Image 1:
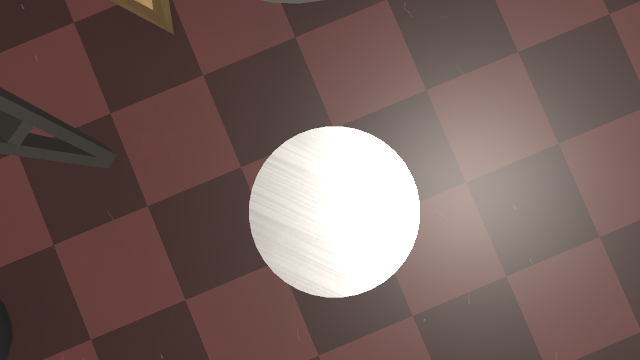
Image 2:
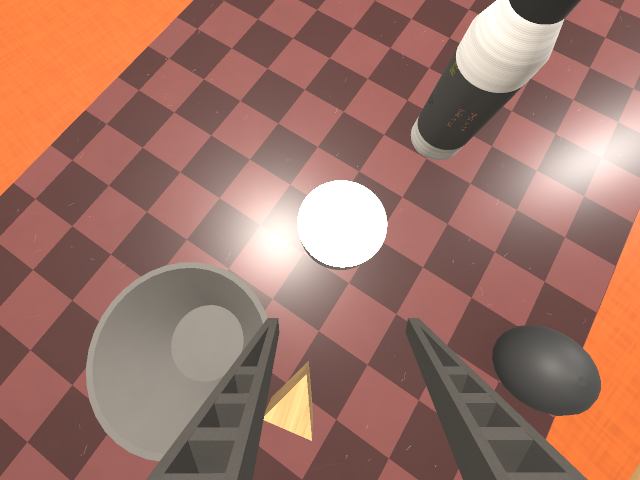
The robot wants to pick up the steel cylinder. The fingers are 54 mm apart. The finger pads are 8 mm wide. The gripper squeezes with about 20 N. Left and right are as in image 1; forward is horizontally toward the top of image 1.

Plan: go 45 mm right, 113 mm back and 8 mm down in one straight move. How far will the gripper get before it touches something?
All the way
